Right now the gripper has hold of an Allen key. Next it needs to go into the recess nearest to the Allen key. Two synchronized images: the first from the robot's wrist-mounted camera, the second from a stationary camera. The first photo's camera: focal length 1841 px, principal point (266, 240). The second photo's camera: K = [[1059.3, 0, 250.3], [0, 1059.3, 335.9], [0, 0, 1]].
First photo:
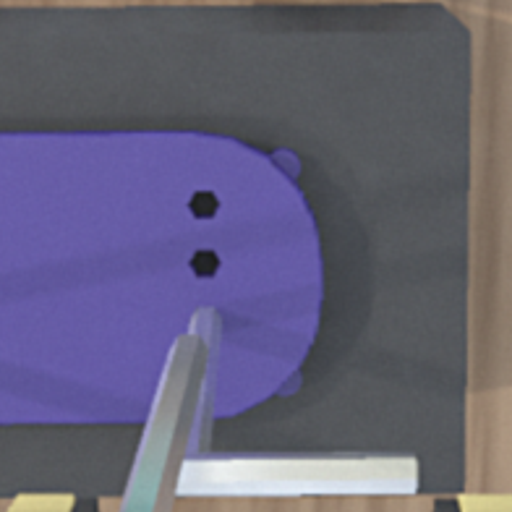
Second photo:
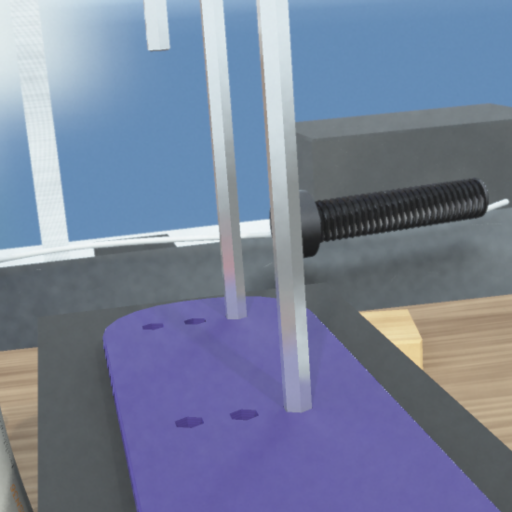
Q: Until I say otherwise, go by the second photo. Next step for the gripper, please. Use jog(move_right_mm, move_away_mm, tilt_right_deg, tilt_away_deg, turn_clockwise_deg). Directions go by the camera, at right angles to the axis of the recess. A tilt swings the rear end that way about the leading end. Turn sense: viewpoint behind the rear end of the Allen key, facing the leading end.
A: jog(2.1, 0.2, -1, 2, -1)
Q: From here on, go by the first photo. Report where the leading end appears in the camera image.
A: (190, 350)
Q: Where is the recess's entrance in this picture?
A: (205, 263)
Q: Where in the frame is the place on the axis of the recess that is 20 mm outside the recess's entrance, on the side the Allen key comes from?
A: (200, 297)
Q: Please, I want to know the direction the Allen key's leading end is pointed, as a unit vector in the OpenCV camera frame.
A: [0.04, -0.22, 0.98]
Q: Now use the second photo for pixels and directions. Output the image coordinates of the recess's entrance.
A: (195, 321)
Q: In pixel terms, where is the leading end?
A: (158, 50)
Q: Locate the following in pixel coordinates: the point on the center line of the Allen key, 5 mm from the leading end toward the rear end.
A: (156, 22)
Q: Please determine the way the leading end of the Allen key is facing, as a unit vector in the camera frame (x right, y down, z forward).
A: [0.06, 0.94, 0.33]
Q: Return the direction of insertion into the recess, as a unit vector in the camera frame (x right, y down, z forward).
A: [0.07, 0.95, 0.30]
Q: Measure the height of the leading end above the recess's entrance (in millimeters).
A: 53
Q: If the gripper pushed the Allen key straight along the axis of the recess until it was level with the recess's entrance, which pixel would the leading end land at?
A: (184, 322)
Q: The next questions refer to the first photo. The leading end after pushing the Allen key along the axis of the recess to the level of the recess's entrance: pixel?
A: (205, 249)
